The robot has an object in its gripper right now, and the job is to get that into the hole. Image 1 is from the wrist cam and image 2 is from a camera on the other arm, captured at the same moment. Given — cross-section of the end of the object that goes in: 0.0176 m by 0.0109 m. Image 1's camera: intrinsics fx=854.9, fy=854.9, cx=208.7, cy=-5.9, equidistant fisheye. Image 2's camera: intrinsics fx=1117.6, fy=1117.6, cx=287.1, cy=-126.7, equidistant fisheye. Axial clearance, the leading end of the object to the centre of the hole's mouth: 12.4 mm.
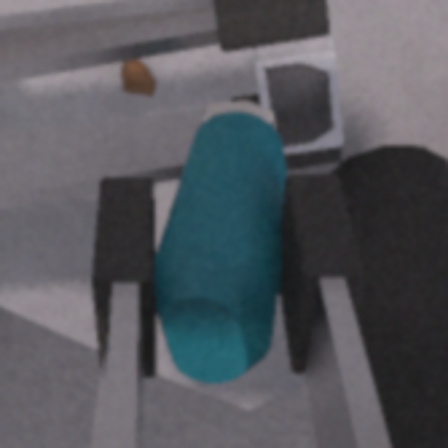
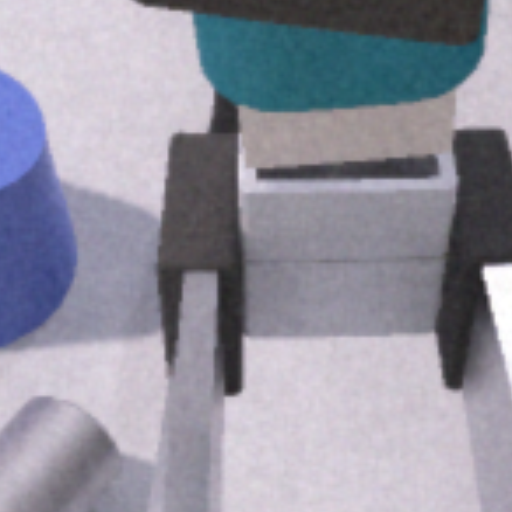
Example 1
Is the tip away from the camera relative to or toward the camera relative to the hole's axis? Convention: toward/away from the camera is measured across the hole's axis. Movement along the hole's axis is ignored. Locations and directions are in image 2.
toward

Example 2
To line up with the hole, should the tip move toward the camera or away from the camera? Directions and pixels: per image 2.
away

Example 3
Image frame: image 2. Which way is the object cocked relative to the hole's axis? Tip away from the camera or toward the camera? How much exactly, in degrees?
away, 8 deg

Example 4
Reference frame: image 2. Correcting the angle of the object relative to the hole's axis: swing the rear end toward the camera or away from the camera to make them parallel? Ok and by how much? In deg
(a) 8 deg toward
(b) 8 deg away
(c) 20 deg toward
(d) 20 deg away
b

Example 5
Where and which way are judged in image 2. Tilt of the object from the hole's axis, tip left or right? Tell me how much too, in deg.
right, 3 deg

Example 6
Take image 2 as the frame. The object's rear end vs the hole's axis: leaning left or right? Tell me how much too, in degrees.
left, 3 deg
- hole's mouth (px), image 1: [300, 105]
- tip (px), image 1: [247, 143]
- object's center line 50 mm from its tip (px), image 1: [204, 342]
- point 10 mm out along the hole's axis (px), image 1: [305, 133]
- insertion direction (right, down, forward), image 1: [0.00, -0.41, 0.91]
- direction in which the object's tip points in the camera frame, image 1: [0.15, -0.36, 0.92]
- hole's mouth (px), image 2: [345, 140]
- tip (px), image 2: [344, 115]
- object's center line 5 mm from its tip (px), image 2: [342, 77]
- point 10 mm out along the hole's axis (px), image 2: [348, 64]
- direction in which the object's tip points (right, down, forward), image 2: [0.05, 0.80, 0.59]
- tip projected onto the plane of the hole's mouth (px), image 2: [339, 213]
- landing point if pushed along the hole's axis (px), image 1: [245, 107]

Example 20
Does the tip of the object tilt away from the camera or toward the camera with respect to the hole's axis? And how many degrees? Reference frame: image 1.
away, 4 deg

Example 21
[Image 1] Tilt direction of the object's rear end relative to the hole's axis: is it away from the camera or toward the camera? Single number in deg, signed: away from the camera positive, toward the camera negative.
-4
